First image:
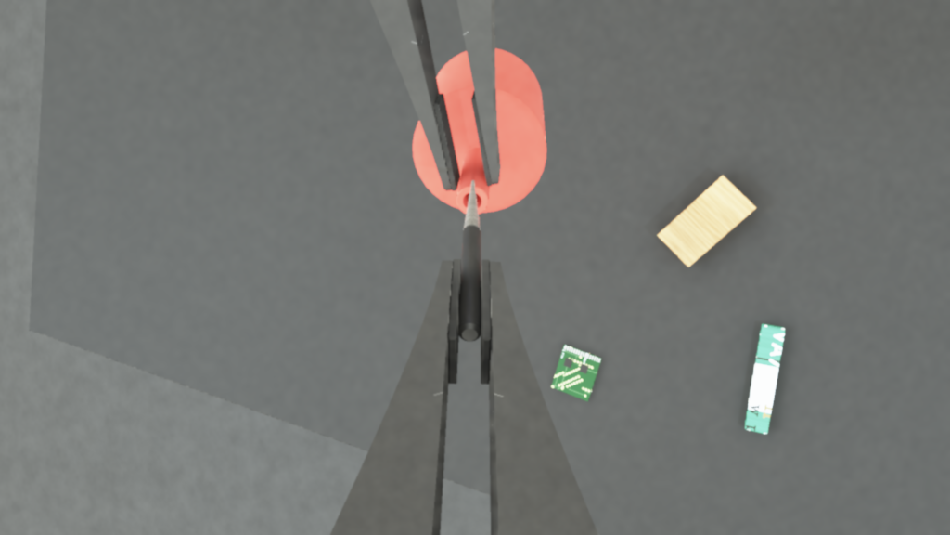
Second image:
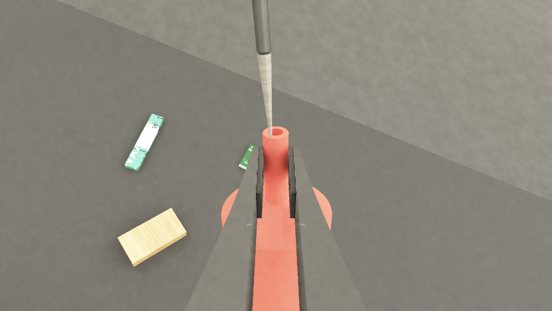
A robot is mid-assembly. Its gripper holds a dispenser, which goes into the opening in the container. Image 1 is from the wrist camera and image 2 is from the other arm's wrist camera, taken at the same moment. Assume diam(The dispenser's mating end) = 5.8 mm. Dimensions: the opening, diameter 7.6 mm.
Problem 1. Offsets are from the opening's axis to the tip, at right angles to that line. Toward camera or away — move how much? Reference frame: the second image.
9.4 mm away from the camera.
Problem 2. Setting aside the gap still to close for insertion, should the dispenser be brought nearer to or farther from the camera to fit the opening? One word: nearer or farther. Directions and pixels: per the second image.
farther
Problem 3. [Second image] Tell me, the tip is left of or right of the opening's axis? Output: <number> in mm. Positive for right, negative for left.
-2.3
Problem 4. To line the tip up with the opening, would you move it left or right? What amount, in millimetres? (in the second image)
2.3 mm right
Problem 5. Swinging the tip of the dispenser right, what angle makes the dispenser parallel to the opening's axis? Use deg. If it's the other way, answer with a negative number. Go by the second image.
-3
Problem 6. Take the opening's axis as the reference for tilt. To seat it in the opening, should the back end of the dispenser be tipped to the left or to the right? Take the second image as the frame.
right
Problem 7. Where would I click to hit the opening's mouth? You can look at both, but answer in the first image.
(472, 201)
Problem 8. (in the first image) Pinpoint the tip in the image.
(473, 181)
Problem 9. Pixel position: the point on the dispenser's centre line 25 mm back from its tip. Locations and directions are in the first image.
(472, 211)
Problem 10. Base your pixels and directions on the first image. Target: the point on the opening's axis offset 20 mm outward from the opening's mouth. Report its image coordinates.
(468, 225)
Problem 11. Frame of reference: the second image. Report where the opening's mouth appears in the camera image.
(275, 131)
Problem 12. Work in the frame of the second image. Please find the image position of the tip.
(270, 137)
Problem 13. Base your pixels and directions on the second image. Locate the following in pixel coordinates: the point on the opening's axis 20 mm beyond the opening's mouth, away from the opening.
(275, 93)
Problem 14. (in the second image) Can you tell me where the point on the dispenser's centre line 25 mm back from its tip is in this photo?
(266, 86)
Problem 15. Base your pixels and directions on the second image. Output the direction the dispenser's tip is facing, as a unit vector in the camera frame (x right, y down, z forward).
[0.06, 0.86, 0.51]
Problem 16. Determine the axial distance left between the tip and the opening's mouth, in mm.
2.3
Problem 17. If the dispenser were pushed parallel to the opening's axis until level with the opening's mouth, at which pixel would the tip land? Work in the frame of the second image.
(270, 141)
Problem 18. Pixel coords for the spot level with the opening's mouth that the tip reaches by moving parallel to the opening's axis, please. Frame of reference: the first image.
(473, 179)
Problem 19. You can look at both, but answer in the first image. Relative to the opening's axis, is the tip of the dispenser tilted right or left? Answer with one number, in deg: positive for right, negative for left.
-3
